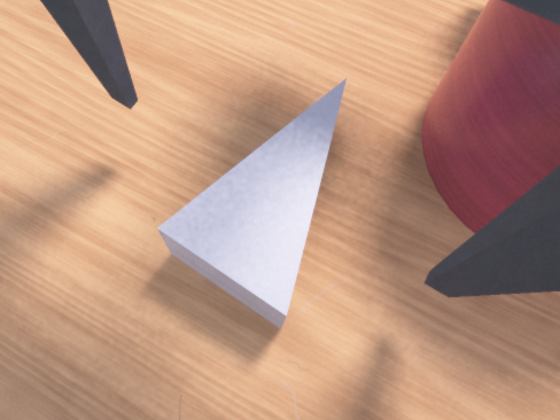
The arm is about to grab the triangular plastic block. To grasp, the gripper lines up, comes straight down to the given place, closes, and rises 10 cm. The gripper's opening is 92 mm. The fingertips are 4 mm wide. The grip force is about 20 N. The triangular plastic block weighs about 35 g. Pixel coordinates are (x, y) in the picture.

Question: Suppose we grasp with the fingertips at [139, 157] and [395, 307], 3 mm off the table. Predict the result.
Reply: It's held firmly, and lifts cleanly.
